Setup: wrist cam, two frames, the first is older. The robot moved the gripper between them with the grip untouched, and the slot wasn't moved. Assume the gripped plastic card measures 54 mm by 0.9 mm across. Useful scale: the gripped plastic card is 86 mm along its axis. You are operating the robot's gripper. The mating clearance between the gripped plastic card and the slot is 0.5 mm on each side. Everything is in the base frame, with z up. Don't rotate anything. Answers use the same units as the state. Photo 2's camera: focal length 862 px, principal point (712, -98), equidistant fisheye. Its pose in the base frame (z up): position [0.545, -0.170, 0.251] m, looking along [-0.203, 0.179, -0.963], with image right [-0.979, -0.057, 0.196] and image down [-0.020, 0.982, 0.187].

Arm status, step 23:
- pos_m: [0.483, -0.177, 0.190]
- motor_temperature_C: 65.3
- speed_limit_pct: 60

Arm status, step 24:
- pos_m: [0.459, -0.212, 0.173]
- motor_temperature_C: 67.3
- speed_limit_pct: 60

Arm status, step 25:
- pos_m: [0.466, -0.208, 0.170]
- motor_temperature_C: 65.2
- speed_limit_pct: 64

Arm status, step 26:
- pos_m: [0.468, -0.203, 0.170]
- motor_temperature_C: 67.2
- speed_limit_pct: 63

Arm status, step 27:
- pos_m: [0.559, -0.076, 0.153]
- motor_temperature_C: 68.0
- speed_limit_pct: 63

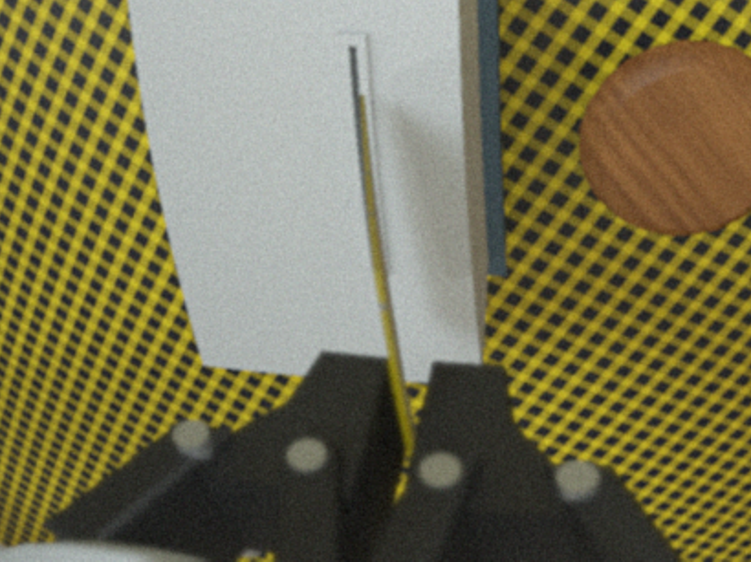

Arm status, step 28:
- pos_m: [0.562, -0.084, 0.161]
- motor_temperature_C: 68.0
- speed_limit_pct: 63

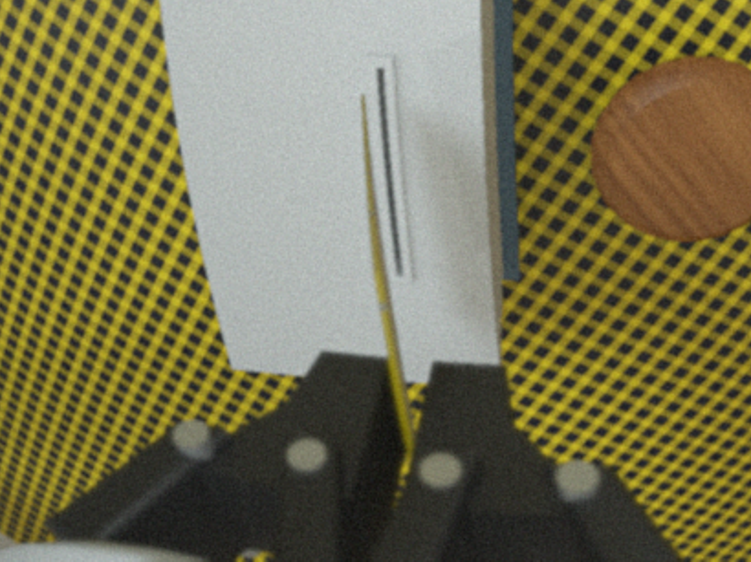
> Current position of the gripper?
[0.562, -0.084, 0.161]
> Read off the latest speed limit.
63%
